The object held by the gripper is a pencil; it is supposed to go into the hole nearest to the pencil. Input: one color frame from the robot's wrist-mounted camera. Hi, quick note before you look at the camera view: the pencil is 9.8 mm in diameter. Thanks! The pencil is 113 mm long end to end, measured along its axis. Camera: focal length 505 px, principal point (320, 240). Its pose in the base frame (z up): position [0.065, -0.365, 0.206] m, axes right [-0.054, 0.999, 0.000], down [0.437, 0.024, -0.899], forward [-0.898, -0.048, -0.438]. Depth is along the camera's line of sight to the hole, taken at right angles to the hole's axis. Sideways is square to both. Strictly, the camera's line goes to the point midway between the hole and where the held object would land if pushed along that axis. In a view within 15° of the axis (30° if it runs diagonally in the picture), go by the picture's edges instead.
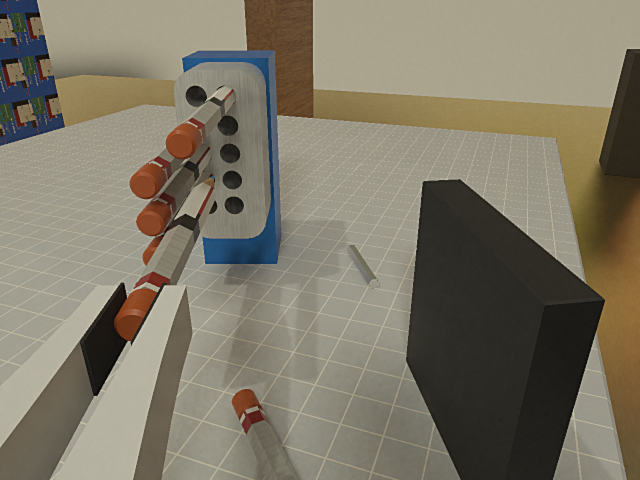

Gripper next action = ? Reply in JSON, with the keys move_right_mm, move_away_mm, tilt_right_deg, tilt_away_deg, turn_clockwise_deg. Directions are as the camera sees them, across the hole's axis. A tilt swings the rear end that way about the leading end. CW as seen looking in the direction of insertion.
{"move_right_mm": 1.5, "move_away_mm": -1.8, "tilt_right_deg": -1, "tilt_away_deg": 1, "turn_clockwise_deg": 0}
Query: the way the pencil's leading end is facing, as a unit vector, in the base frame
[-1.00, -0.08, -0.01]
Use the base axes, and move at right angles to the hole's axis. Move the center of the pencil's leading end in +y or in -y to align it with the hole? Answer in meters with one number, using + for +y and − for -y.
0.002
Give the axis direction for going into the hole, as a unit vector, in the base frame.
[-1.00, -0.05, 0.00]
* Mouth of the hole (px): (230, 153)
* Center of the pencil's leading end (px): (212, 177)
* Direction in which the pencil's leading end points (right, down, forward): [-0.03, -0.43, 0.90]
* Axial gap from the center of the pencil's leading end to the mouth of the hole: 0.034 m
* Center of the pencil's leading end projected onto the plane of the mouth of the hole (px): (225, 155)
